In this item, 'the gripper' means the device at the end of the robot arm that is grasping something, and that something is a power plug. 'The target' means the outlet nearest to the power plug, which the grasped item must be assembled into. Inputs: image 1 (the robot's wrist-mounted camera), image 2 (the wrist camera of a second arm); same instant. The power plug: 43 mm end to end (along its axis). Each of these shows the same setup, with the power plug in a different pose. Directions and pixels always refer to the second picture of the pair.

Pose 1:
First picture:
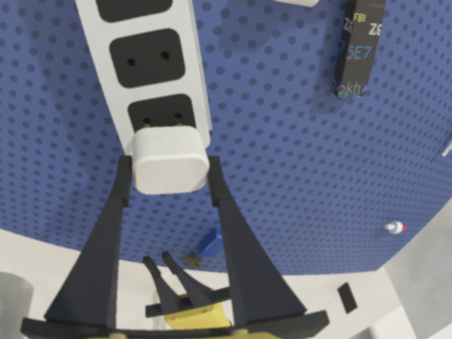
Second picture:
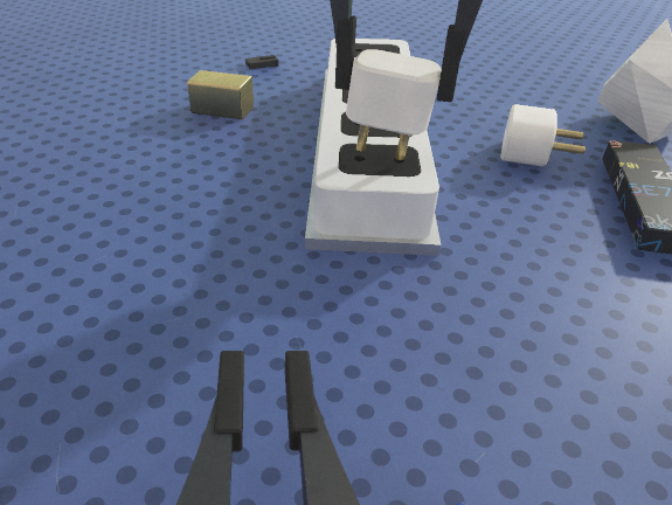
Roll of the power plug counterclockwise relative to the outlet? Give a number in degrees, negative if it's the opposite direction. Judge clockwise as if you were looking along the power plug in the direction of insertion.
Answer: -13
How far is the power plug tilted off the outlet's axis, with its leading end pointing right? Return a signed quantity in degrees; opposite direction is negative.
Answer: -5
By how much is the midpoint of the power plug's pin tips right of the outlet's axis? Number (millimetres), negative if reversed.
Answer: 0.2
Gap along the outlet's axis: 4.0 mm

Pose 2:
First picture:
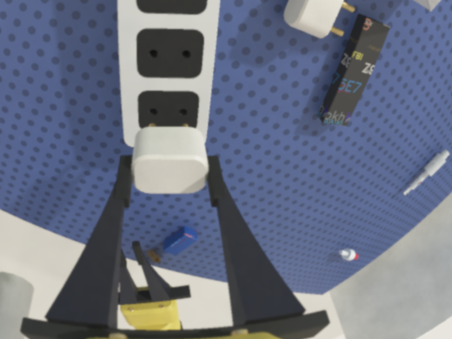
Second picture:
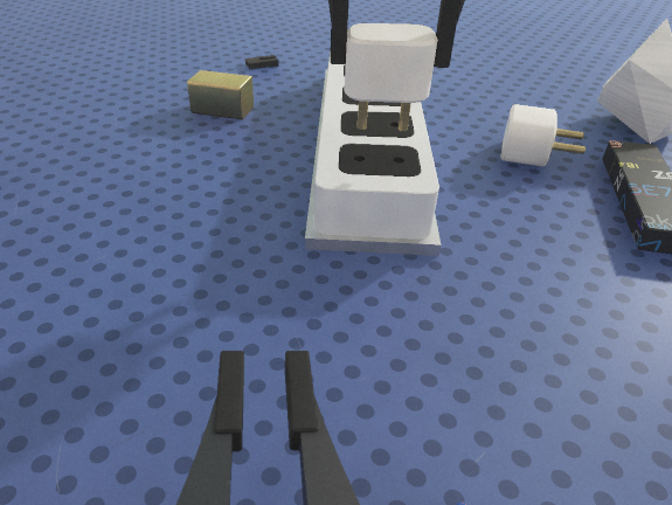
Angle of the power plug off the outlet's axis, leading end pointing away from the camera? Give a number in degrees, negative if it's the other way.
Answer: 0
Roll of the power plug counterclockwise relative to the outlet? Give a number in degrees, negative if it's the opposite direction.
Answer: 0
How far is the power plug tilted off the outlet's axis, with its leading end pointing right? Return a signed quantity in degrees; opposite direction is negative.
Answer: 0
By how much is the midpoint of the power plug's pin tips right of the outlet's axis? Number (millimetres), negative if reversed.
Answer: 0.0
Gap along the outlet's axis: 15.5 mm

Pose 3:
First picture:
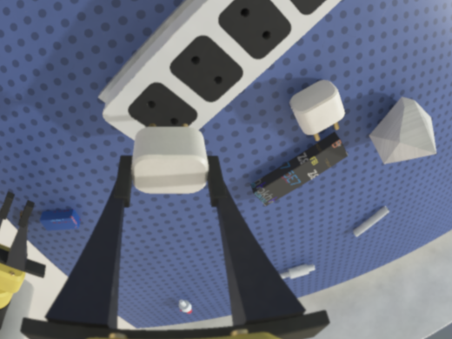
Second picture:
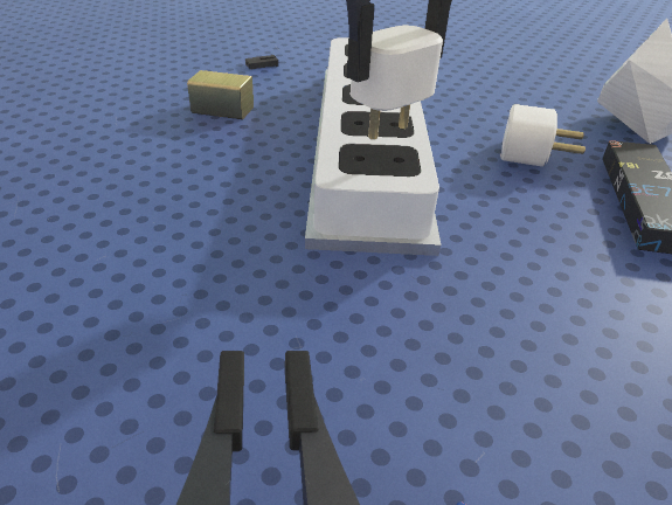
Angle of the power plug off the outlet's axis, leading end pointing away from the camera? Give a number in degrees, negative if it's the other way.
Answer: 0
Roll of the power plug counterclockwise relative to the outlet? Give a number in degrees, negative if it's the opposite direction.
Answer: 40
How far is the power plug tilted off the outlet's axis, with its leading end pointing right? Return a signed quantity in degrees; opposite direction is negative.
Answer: 0
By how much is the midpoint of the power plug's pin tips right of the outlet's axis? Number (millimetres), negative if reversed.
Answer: 2.9
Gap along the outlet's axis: 13.1 mm

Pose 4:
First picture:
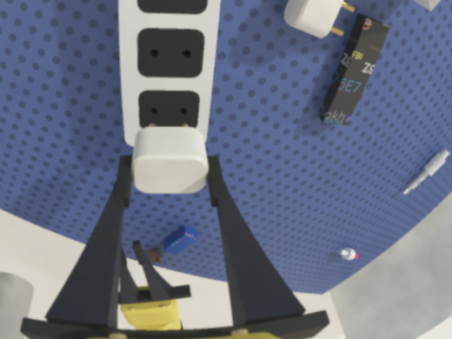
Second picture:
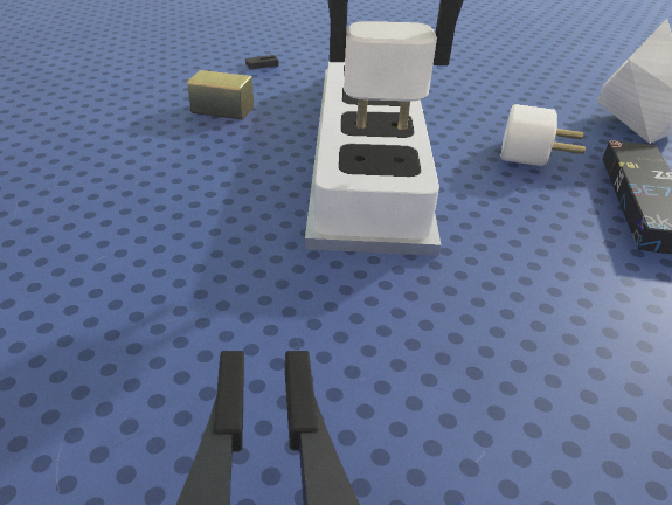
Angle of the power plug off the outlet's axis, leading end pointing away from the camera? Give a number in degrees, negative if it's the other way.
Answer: 0
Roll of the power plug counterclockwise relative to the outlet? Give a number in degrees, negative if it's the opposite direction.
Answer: 0
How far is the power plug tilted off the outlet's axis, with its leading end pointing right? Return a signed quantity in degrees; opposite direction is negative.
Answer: 0
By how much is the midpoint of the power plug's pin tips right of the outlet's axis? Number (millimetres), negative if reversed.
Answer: -0.3
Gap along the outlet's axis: 16.2 mm
